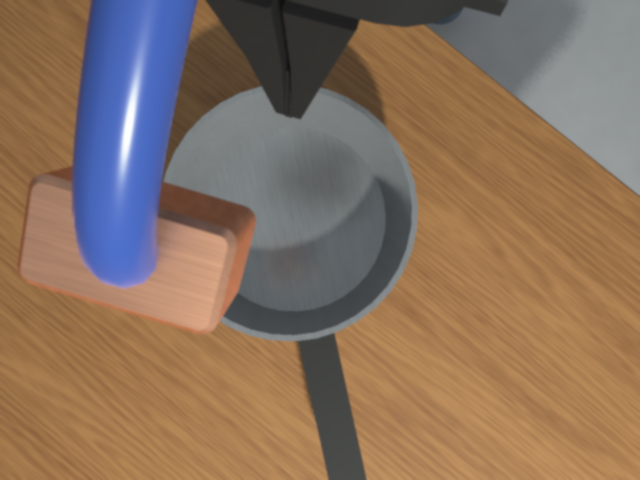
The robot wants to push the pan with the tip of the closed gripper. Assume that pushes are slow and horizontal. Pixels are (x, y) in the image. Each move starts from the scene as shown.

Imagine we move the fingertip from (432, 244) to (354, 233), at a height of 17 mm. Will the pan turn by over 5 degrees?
No.

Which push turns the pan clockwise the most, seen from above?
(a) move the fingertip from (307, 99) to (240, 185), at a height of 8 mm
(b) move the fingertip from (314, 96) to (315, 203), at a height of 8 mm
(b)
